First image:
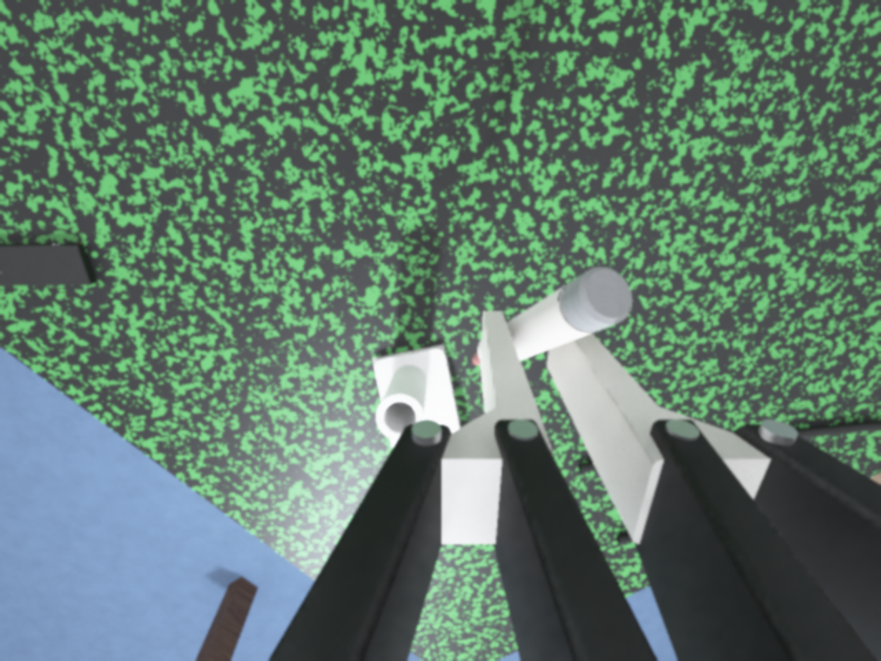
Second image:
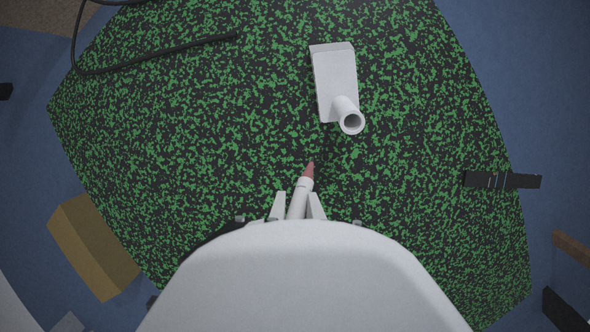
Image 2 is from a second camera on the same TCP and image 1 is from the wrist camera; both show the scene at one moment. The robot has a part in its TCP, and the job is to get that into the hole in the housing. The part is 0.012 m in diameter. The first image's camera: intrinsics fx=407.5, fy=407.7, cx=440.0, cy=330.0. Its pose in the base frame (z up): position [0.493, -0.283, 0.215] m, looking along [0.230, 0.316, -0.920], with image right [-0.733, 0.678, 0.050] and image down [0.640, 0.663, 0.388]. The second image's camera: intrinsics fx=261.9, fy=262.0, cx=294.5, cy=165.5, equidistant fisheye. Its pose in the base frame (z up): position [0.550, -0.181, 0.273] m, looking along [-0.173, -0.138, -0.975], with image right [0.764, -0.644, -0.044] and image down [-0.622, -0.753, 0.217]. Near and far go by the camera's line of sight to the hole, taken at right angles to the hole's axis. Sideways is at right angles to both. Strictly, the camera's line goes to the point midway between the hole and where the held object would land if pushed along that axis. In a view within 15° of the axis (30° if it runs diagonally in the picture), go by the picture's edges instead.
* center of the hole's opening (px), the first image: (399, 417)
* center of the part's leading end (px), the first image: (471, 362)
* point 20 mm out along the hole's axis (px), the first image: (394, 435)
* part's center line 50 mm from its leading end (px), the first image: (524, 336)
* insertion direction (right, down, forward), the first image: [0.00, -0.15, 0.99]
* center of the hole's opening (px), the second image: (352, 122)
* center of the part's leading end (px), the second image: (313, 157)
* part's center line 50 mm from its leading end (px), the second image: (297, 209)
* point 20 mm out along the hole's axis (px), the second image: (357, 130)
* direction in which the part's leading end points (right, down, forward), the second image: [0.25, -0.72, 0.64]
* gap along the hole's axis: 10.9 mm
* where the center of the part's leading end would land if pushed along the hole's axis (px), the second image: (312, 151)
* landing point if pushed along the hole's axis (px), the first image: (469, 357)

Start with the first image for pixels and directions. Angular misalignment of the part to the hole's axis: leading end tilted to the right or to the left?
left

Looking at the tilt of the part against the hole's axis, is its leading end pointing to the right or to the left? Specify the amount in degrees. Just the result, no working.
left, 12°

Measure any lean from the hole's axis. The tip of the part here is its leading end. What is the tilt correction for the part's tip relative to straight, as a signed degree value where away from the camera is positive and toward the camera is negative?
-23°

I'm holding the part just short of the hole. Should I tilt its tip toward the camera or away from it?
Toward the camera.

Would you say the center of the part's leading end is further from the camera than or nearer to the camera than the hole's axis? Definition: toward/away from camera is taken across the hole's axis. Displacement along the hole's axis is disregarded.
nearer

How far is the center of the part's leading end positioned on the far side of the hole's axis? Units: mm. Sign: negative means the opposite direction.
-28.6

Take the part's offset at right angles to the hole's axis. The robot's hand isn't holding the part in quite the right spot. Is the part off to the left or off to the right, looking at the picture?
It's off to the right.

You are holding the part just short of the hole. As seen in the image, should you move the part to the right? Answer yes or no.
No
